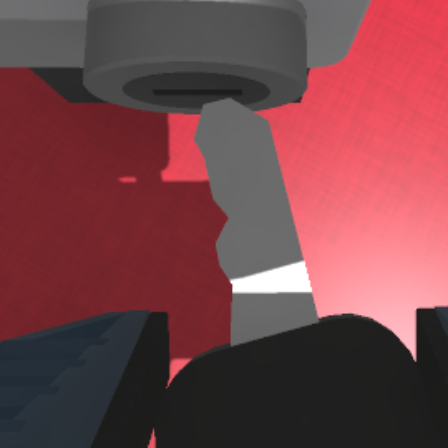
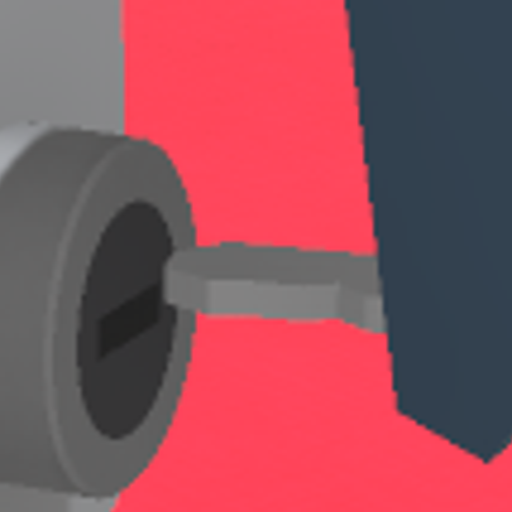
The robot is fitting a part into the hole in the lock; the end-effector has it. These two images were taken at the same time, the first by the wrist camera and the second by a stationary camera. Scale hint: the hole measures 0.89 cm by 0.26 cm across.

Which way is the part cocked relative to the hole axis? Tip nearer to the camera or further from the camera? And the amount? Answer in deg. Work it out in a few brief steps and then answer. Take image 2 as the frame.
If it were straight, the part would be seen about 67° from end-on
It's seen about 80° from end-on
Its back end leans 80 - 67 = 13° further from the camera, so its tip points nearer to the camera
Final answer: 13 deg nearer
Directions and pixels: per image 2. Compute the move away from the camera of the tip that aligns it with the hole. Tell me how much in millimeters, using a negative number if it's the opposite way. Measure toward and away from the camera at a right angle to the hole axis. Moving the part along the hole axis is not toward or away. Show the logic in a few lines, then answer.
Image 2: tip at (168, 277), hole at (128, 320)
Image 1: tip at (217, 103), hole at (197, 92)
Let g be the gap along the axis, d the offset away from image 2's camera, and s the offset downward in image 2
s ≈ -3.0 mm
In image 2 it looks 2.1 mm out along the axis: 0.91 g + 0.4 d = 2.1
In image 1 it looks 2.0 mm across the axis (right is positive): 0.97 d - 0.24 s = 2.0
Solving: g = 1.7 mm, d = 1.3 mm
Final answer: -1.3
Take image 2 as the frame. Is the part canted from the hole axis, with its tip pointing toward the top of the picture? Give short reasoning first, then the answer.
Tip at (168, 277)
10 mm back along its center line: (329, 292)
If it were straight, that would be at (318, 300)
The difference has a component of 9.5 px toward the top of the picture
At about 16.6 px/mm, that's 9.5 / 16.6 = 0.6 mm
Its back end leans asin(0.6 / 10) = 3° that way, so its tip points toward the bottom of the picture
Final answer: No
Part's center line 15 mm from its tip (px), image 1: (254, 259)
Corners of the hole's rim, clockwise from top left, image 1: (150, 88), (242, 88), (242, 95), (154, 95)
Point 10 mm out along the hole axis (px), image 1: (195, 192)
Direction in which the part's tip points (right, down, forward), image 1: [-0.25, -0.94, 0.22]
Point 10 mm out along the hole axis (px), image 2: (278, 343)
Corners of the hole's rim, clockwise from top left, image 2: (96, 319), (158, 280), (158, 321), (97, 361)
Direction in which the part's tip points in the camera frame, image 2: [-1.00, -0.10, 0.03]
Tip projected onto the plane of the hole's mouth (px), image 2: (142, 273)
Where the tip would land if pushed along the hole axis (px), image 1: (218, 86)
